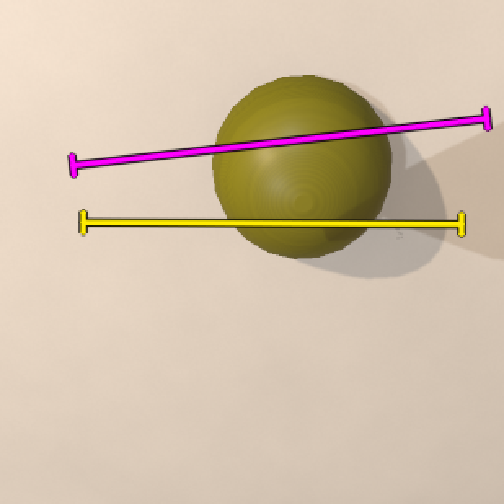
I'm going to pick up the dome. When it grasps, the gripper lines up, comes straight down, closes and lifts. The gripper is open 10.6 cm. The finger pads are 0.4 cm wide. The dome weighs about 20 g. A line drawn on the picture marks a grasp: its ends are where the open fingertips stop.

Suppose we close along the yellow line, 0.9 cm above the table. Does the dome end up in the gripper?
No.
